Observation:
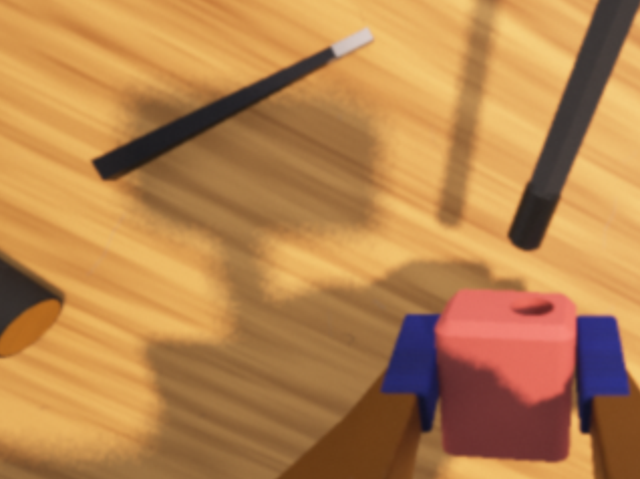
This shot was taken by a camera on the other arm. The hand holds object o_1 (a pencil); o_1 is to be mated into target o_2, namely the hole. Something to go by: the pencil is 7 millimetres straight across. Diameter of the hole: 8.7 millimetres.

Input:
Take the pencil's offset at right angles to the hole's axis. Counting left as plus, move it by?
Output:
-2.0 mm

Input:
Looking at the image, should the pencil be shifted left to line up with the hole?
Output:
No

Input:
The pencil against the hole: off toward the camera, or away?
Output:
away

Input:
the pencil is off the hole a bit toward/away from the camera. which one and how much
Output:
away, 5.7 mm

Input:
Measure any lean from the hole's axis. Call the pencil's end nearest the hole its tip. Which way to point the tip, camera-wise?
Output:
Toward the camera.

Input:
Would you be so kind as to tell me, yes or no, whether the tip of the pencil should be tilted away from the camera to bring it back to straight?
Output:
No

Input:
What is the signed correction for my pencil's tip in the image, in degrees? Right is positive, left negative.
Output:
18.8°

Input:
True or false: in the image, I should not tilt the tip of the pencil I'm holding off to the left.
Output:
True

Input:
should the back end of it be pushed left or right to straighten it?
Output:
left
